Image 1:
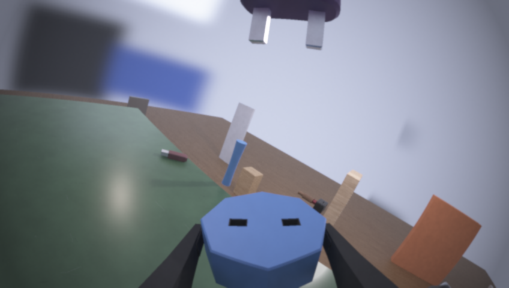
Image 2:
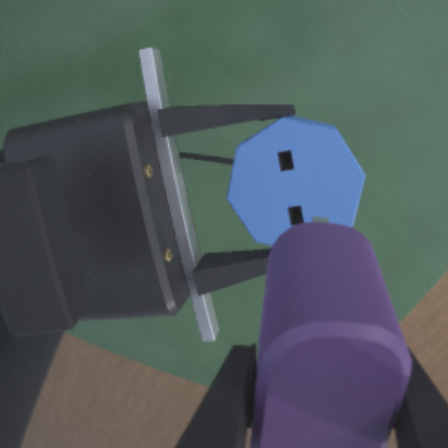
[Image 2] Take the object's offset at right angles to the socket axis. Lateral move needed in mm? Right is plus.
-9 mm
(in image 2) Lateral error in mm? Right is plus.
9 mm
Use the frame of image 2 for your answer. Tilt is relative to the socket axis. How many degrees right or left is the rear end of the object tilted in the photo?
3° right.
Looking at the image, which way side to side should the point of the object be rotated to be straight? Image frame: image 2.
Right
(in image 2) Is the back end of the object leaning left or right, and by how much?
Right, 3°
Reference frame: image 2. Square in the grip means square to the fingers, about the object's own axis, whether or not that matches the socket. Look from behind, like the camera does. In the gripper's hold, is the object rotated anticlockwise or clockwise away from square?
It's rotated clockwise by 6 degrees.
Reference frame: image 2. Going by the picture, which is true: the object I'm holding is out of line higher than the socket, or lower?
lower
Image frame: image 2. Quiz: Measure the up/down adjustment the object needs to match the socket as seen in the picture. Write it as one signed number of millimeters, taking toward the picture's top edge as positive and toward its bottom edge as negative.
+5 mm
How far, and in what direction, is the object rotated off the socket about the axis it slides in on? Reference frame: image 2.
17 degrees clockwise
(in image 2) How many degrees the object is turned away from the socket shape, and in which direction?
17° clockwise
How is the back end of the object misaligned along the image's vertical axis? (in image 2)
Tilted down
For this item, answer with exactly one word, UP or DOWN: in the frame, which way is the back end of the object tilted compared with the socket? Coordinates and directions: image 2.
DOWN
